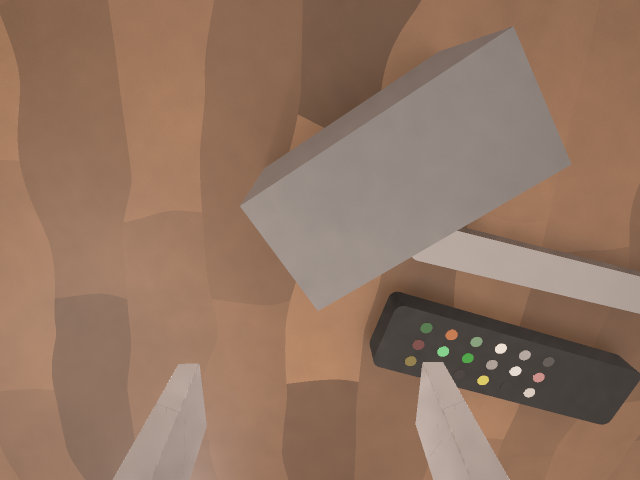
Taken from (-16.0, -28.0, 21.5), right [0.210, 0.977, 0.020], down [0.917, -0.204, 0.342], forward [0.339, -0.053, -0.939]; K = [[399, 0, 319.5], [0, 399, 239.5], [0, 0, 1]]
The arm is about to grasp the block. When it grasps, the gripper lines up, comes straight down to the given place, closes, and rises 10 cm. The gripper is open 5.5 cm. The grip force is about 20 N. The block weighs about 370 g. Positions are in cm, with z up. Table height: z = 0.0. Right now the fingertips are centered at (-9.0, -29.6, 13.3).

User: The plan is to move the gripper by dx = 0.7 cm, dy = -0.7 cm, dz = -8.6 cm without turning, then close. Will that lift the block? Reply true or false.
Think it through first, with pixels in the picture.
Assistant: Open fingertips: (240, 279) and (358, 279)
Their height above the table: 4.7 cm
Way in: clear.
The fingers overlap it by 3.0 cm from their tips.
They meet a corner or a slope.
That's too steep for friction to hold.
Answer: false

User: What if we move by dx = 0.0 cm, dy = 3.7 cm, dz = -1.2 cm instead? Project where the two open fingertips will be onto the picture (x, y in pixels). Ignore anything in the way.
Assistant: (343, 341) and (539, 340)
